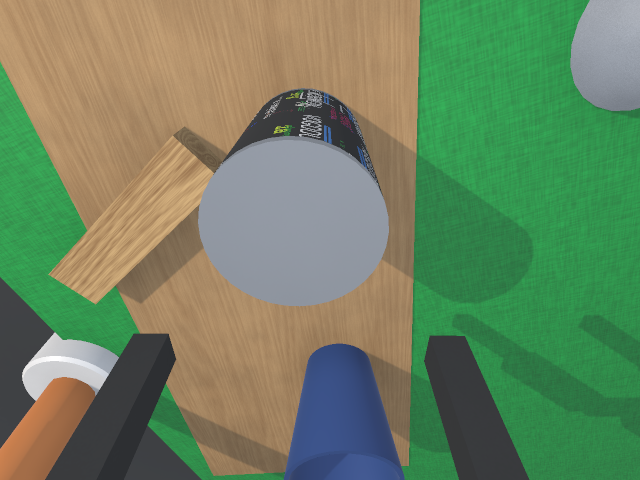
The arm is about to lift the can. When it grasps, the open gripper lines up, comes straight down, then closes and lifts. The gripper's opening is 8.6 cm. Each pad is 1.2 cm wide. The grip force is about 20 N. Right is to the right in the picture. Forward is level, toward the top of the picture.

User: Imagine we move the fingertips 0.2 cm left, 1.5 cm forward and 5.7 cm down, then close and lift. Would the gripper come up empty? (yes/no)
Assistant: no

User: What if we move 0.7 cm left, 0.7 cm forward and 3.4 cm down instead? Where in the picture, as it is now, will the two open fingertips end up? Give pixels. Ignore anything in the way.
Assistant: (181, 267) and (389, 268)

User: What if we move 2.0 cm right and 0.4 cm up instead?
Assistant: (229, 353) and (489, 355)

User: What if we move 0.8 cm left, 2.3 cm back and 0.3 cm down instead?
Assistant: (169, 380) and (394, 382)

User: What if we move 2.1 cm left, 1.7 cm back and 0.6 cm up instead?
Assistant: (120, 389) and (363, 392)
